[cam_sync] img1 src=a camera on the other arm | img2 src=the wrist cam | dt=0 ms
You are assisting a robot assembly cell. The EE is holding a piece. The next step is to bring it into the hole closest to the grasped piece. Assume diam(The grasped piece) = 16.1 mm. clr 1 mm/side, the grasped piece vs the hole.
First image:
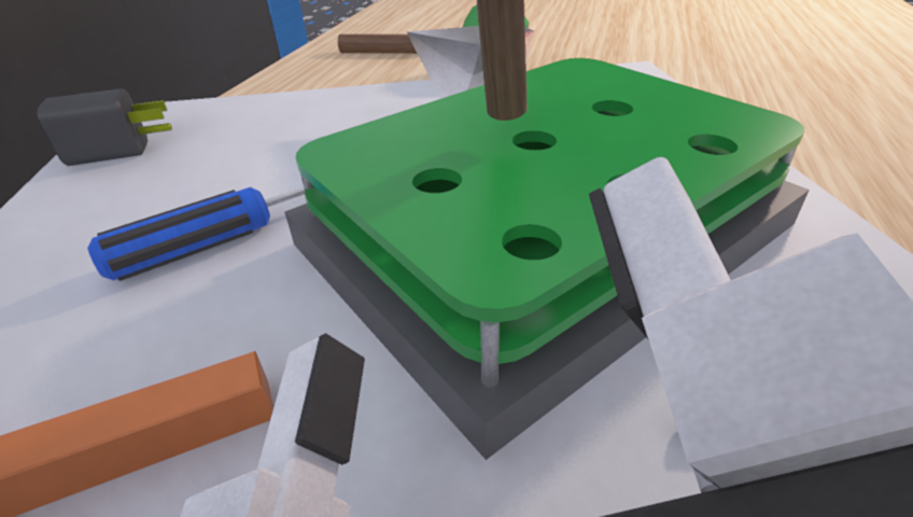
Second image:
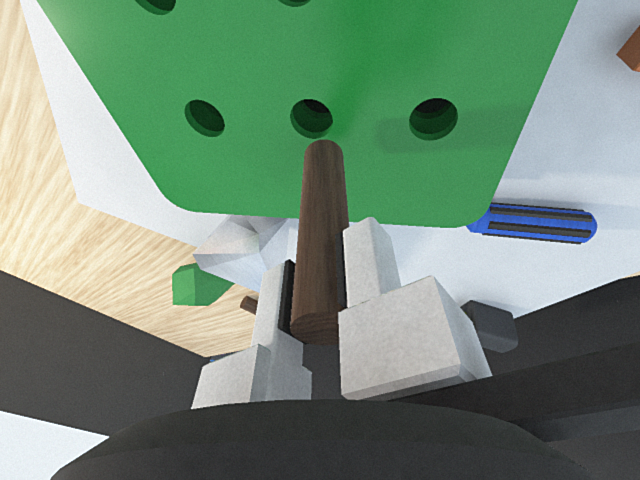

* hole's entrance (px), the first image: (534, 140)
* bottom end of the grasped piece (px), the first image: (506, 108)
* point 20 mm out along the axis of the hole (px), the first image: (537, 91)
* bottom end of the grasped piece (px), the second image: (323, 157)
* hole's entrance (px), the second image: (311, 119)
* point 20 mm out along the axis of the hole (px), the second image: (301, 148)
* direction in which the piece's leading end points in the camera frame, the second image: [0.00, -0.70, 0.71]
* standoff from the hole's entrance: 12.1 mm
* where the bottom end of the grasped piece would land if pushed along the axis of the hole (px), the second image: (328, 140)
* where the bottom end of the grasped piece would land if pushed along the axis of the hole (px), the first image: (506, 137)

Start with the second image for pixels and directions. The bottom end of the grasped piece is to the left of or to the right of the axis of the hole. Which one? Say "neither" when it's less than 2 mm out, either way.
right

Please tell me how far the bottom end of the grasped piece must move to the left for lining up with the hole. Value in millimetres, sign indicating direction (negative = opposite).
9.5

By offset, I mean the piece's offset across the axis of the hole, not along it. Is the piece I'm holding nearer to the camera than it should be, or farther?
It's farther than it should be.

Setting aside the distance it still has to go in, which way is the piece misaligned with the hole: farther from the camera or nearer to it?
Farther

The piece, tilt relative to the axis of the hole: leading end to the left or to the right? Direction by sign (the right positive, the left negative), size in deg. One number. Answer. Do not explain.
-7.6

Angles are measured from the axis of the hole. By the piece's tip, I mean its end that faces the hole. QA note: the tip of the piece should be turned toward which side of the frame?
Right

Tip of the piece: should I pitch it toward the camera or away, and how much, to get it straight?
Toward, 8.4°

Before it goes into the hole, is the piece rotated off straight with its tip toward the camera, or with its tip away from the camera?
It's rotated with its tip away from the camera.
